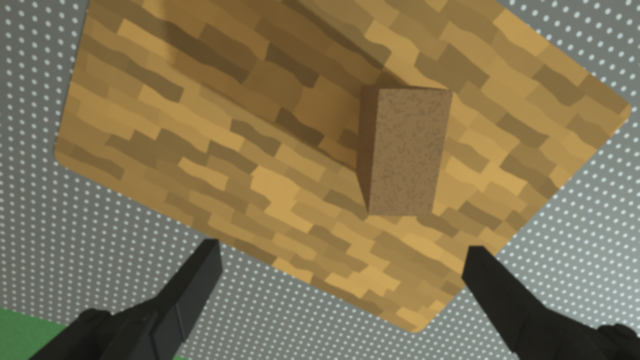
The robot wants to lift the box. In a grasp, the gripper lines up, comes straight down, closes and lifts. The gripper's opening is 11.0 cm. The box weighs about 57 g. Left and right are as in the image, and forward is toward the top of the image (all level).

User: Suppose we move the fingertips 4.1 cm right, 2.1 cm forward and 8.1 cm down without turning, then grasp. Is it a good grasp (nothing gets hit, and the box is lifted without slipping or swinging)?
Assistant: Yes.
